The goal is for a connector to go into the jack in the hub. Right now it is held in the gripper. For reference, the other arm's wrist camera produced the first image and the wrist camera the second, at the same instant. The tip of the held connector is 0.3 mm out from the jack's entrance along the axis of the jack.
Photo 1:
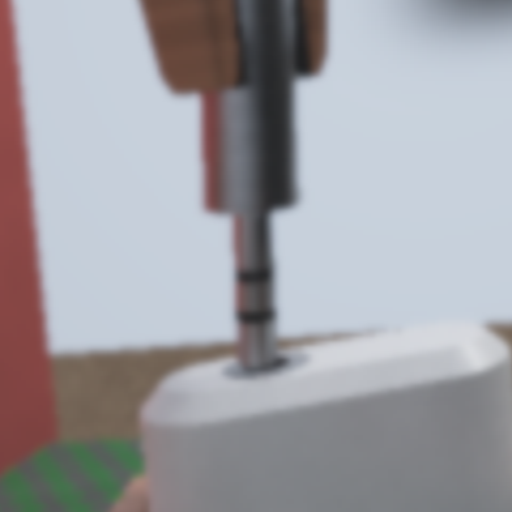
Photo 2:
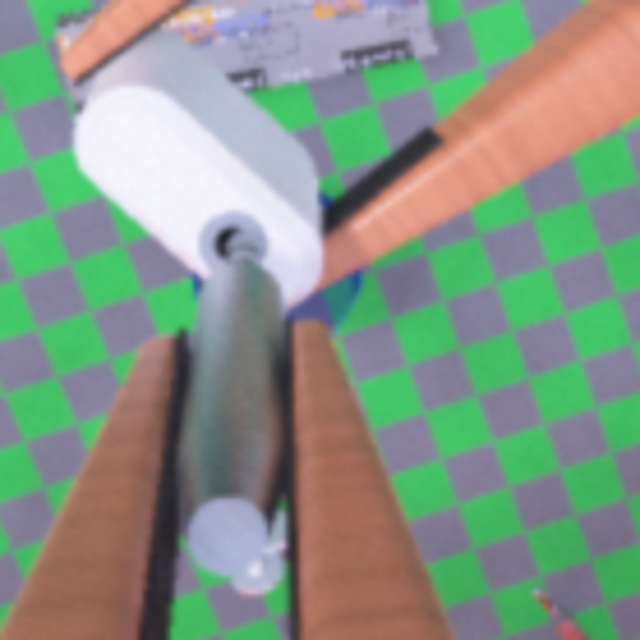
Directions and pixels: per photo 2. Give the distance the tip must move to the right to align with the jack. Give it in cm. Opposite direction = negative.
-0.13

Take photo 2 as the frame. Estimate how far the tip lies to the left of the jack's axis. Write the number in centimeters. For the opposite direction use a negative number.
-0.13

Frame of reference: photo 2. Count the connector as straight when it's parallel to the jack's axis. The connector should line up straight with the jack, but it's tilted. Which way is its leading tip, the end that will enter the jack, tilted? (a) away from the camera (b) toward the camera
a

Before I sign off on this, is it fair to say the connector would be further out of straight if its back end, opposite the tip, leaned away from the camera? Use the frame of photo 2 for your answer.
No
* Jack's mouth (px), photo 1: (266, 364)
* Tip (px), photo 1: (257, 366)
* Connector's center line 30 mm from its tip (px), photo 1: (245, 23)
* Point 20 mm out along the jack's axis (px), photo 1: (243, 138)
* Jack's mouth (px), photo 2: (233, 244)
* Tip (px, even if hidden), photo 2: (244, 243)
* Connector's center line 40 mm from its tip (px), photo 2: (232, 465)
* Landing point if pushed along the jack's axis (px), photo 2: (244, 242)
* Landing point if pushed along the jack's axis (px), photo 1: (258, 369)

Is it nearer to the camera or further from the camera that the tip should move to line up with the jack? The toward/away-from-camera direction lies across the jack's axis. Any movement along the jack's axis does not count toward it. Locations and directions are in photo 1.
Further
